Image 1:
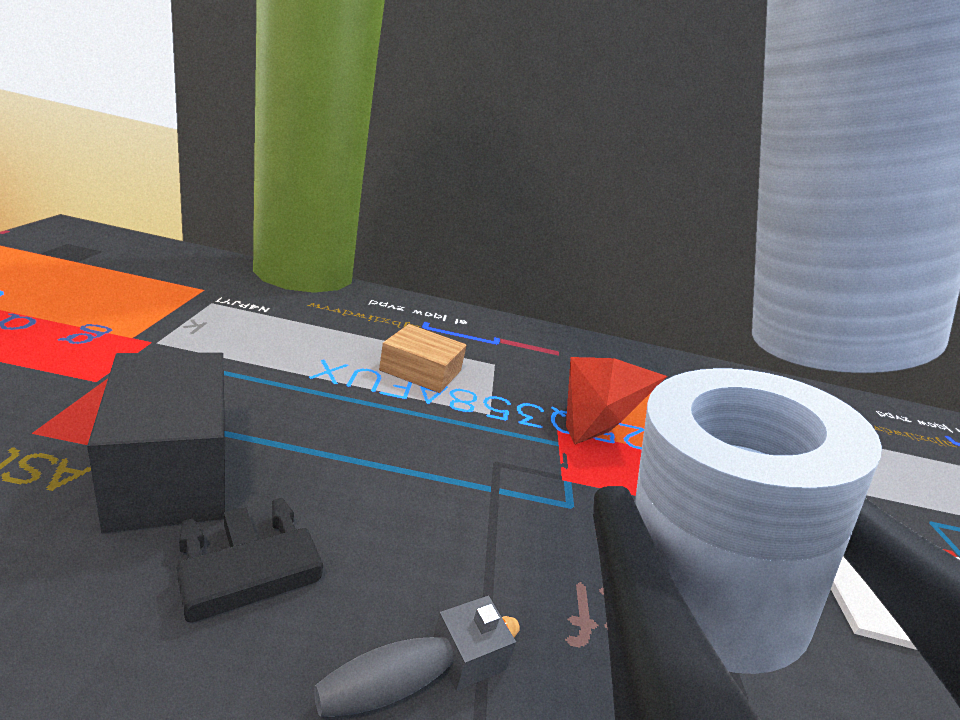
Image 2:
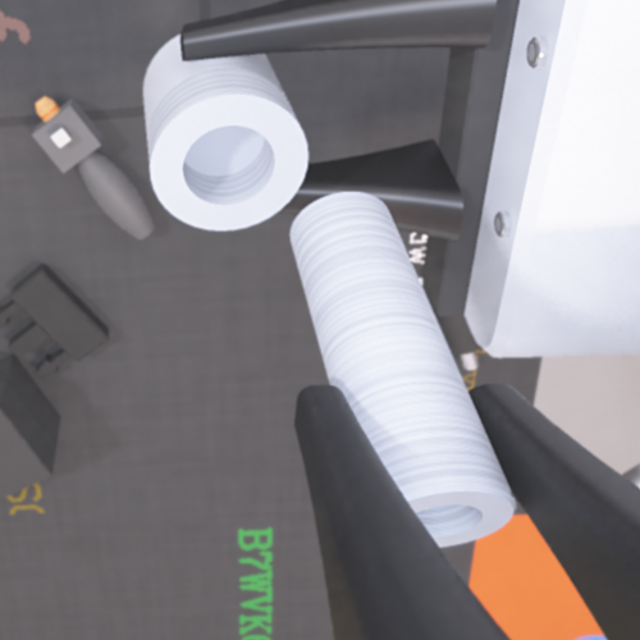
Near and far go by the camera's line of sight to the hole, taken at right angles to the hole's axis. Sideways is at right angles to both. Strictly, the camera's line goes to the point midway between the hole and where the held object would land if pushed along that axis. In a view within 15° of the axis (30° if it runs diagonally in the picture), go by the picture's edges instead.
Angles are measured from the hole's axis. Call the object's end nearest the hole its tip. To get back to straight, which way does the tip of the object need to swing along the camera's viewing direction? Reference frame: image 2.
Away from the camera
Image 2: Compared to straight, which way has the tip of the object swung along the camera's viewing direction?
Toward the camera
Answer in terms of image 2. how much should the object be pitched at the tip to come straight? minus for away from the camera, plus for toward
-8°
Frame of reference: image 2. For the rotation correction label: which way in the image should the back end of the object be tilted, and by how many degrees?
Right, 3°
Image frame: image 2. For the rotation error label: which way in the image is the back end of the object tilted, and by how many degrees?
Left, 3°
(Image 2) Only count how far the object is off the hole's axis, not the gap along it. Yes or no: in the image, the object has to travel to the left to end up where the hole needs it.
Yes
